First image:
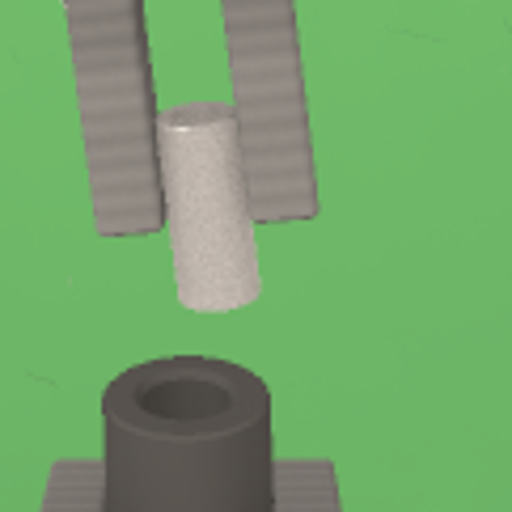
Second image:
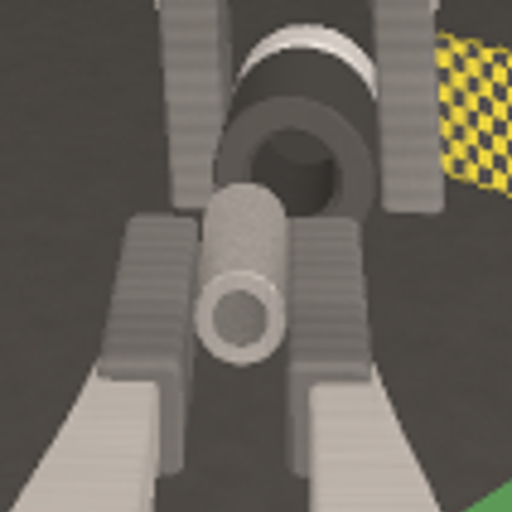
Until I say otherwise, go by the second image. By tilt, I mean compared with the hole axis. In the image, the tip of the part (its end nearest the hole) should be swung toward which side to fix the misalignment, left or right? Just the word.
right
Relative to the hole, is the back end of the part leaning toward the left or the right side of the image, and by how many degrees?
Toward the right side, 5 degrees
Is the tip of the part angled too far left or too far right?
Too far left
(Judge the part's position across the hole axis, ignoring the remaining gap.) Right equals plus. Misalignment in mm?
-3.5 mm
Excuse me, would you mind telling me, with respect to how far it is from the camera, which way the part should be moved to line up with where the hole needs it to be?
Nearer the camera
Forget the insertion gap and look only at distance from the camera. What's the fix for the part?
Move it toward the camera.
